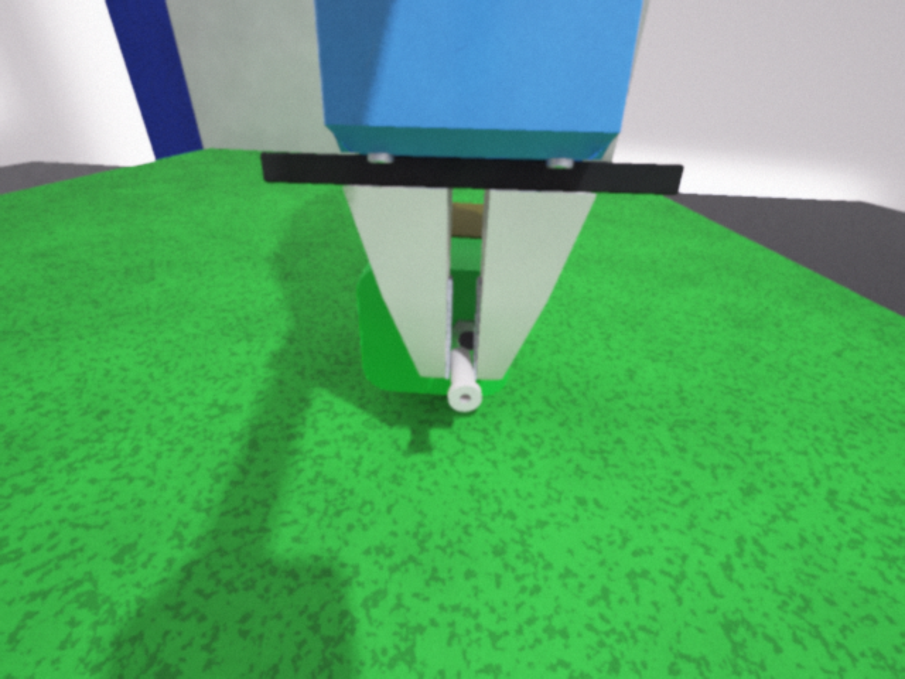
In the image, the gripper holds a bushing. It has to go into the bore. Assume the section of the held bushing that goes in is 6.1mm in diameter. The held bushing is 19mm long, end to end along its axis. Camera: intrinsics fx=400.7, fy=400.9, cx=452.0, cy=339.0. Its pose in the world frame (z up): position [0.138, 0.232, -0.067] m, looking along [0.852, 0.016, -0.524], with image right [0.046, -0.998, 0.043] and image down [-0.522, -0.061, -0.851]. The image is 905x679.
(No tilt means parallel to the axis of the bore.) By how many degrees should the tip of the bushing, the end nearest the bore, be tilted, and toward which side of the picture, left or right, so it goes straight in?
6° to the right
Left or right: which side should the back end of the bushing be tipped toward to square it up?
Left
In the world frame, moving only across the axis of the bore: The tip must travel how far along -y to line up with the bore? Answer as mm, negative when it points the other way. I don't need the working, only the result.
2
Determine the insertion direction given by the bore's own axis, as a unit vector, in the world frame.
[1.00, 0.00, 0.00]
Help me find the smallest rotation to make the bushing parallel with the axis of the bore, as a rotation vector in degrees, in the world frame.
[0, -1, -6]
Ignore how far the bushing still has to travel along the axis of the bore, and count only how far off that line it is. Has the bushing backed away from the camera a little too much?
Yes
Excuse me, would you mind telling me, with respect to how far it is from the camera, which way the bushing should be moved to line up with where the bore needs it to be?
Nearer the camera
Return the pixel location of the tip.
(459, 355)
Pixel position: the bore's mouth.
(468, 341)
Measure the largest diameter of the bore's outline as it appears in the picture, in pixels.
21 px
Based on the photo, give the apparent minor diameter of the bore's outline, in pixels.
18 px
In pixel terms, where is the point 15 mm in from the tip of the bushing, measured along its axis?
(463, 388)
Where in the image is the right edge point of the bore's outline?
(479, 341)
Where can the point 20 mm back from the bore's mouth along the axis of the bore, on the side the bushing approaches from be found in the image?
(467, 381)
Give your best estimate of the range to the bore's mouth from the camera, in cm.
12.1 cm
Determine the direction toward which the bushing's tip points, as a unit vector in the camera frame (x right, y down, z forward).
[-0.05, -0.52, 0.85]
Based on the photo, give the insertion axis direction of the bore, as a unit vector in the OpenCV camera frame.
[0.05, -0.52, 0.85]
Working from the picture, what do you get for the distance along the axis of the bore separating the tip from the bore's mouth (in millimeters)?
7 mm
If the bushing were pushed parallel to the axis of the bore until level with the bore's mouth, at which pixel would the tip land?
(460, 344)
